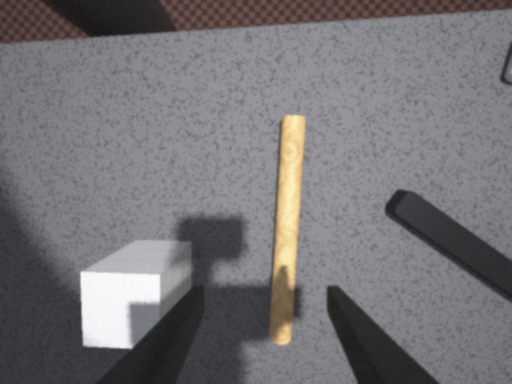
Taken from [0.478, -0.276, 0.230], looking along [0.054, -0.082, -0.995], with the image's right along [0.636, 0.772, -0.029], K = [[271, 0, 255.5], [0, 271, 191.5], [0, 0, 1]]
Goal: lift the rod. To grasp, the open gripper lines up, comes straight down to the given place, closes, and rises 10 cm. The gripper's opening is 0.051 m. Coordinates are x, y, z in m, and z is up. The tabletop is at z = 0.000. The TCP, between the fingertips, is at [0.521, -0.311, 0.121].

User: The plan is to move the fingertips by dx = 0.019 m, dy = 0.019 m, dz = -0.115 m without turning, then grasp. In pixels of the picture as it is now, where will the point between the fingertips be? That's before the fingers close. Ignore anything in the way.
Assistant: [296, 235]

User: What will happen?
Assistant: It's held firmly, and lifts cleanly.
